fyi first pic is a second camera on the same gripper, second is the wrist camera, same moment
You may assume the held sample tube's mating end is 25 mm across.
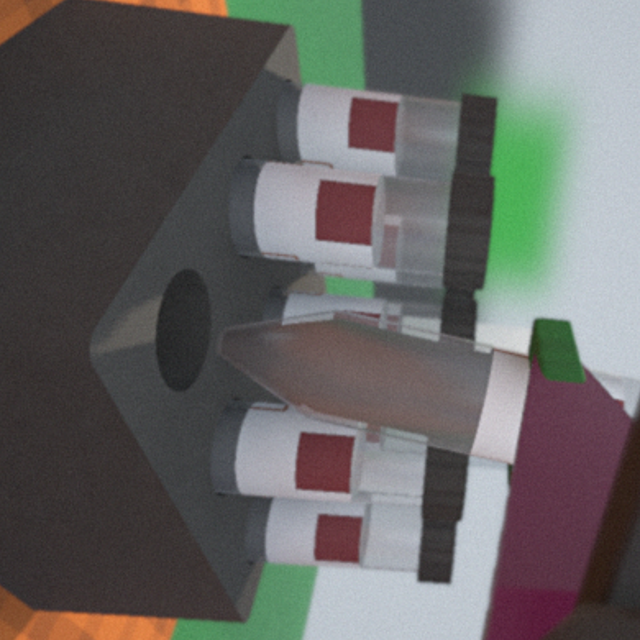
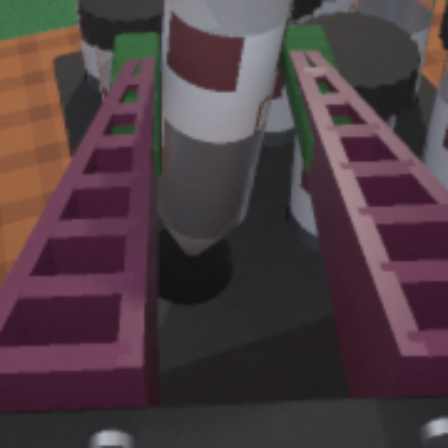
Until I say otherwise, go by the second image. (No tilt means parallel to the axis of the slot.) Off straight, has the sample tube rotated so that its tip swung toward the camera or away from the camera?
Away from the camera

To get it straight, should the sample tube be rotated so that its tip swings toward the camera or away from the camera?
Toward the camera

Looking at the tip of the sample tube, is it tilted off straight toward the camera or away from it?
Away

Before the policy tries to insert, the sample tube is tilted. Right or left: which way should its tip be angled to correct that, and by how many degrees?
Right, 6 degrees

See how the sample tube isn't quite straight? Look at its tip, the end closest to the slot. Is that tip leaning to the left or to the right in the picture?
Left

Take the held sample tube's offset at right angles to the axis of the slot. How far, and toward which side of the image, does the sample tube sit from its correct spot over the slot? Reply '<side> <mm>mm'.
right 2mm
